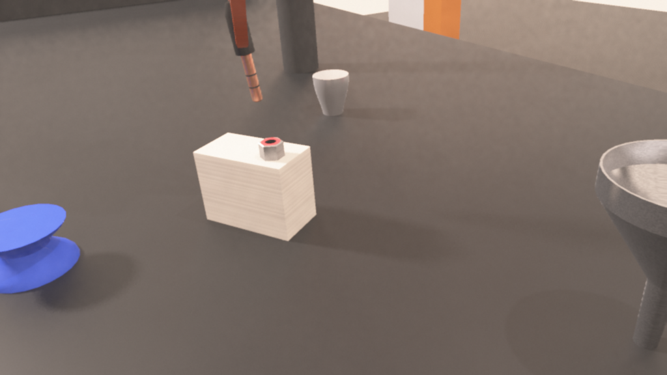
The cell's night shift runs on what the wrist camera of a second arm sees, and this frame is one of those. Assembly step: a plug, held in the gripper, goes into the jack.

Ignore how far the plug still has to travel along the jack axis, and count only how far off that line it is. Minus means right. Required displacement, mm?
-4.0 mm
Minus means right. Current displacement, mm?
4.0 mm
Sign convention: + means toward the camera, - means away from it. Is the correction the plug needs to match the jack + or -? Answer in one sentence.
The correction is +.
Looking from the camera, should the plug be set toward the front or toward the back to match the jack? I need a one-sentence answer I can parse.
It should be set toward the front.
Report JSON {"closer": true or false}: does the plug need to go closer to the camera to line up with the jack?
{"closer": true}
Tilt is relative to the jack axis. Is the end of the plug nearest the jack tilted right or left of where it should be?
right
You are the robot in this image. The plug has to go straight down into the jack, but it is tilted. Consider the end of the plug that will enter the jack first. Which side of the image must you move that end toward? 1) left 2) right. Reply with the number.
1
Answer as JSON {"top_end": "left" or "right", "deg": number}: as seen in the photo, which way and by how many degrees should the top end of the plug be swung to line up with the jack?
{"top_end": "right", "deg": 7}
